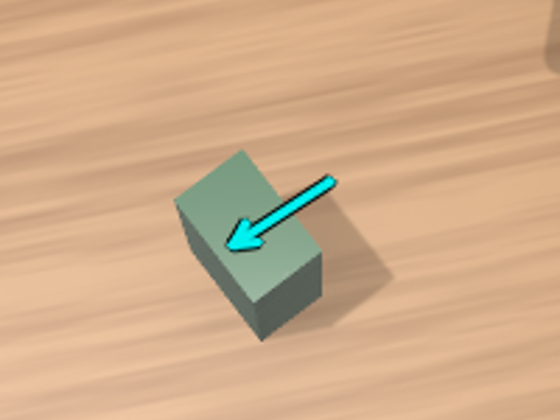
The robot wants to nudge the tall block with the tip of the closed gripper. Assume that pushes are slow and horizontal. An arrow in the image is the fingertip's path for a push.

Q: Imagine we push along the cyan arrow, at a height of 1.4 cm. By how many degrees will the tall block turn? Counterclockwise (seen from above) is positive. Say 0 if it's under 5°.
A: 39
